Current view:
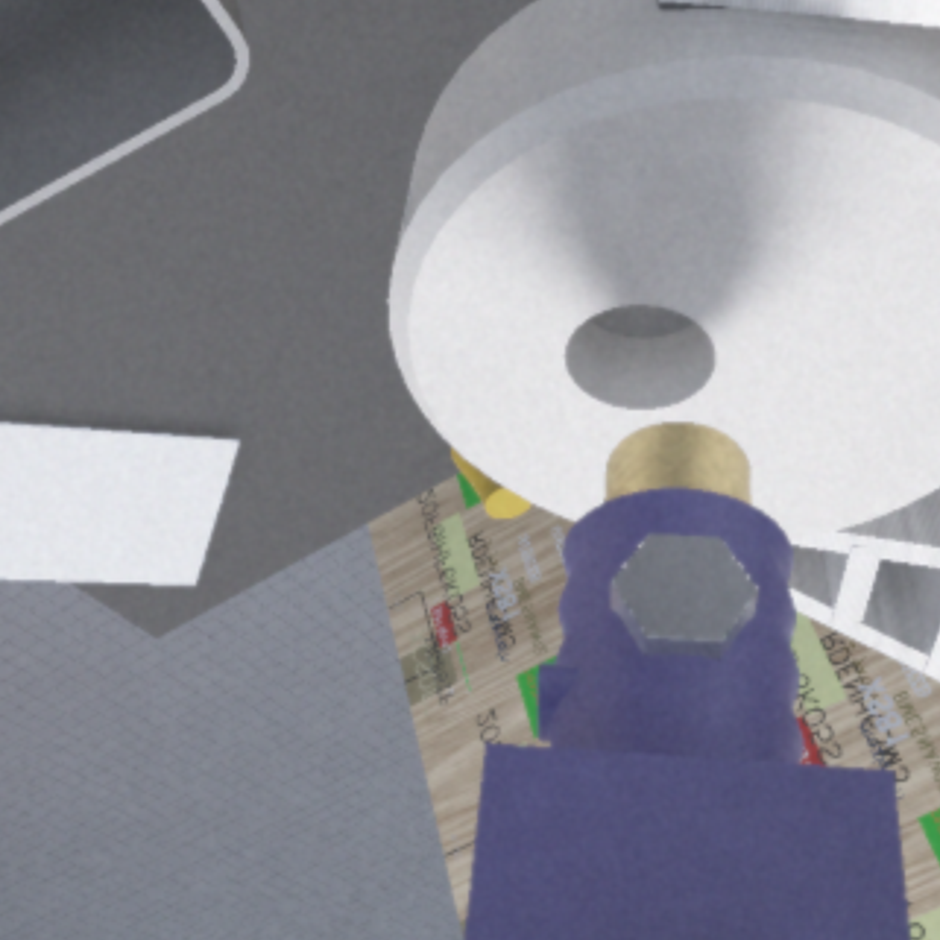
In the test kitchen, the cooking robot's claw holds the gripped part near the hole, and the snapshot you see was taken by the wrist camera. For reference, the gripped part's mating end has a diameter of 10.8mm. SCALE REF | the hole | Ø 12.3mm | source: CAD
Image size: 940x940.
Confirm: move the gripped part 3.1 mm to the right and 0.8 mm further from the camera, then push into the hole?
No. That move goes the wrong way. Move the gripped part 3.1 mm to the left and 0.8 mm further from the camera. Then push it straight in.
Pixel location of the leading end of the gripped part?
[677, 466]
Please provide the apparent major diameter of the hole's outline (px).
151 px
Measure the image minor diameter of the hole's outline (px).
105 px
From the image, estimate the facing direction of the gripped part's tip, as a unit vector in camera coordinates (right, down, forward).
[0.10, -0.77, 0.64]
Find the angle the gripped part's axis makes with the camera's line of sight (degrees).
50.3°
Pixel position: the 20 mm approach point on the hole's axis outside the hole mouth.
[632, 559]
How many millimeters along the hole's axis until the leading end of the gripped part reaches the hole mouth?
11.8 mm
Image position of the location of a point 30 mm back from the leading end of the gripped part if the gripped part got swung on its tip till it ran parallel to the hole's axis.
[673, 843]
